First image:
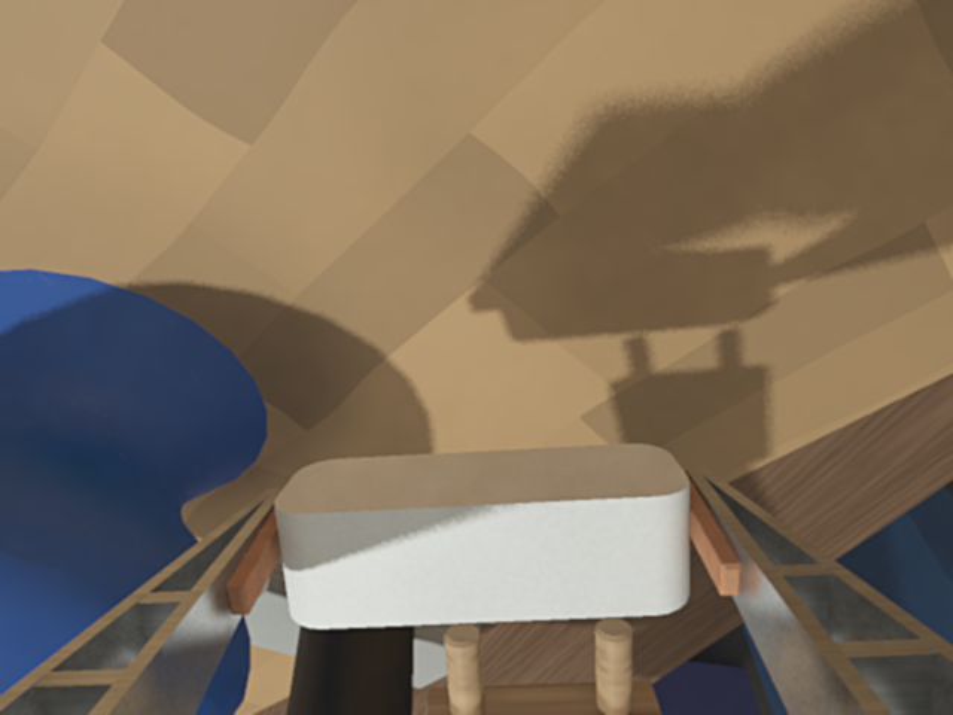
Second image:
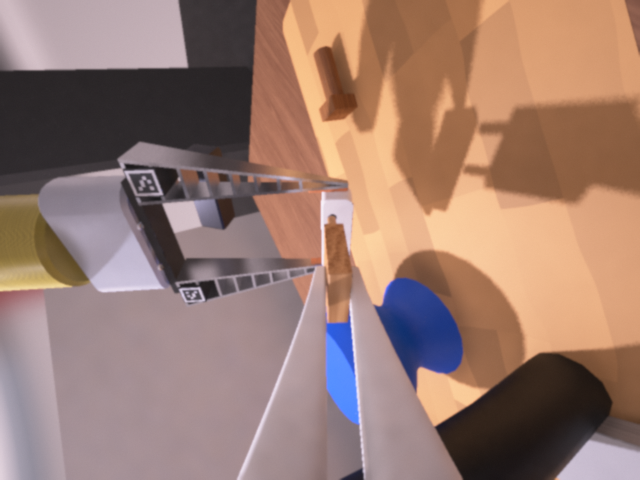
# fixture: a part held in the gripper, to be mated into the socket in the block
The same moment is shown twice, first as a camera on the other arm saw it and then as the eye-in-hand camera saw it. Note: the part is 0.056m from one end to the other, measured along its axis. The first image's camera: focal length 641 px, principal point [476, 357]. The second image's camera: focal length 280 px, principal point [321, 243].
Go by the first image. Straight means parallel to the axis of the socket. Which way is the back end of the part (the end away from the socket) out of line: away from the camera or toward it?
Away from the camera

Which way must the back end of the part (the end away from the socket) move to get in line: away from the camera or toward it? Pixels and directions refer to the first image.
Toward it

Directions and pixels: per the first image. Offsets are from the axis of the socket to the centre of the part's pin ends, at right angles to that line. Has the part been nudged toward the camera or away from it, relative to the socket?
Toward it

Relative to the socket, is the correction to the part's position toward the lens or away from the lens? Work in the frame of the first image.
Away from the lens

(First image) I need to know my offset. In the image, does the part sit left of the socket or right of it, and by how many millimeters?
Right of it, 3 mm
